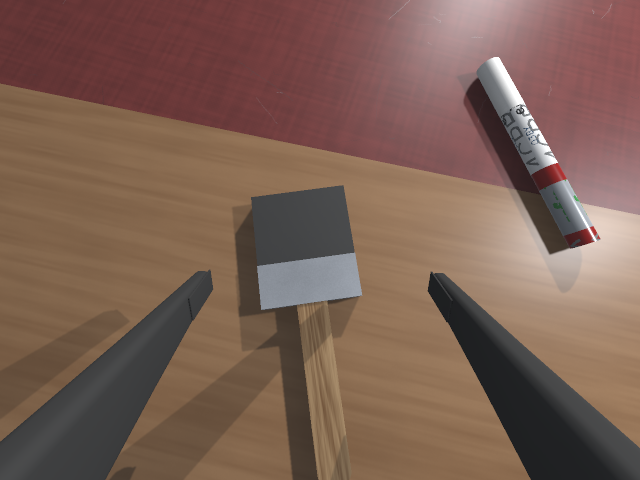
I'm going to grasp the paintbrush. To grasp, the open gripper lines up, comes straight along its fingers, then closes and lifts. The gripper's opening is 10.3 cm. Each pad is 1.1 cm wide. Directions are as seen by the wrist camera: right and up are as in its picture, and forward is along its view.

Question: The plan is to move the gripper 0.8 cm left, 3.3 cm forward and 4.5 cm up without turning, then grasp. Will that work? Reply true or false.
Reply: false

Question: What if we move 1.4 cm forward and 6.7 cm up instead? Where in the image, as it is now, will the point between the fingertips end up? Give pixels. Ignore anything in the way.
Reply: (320, 148)

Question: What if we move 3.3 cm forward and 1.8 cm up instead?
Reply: (320, 241)
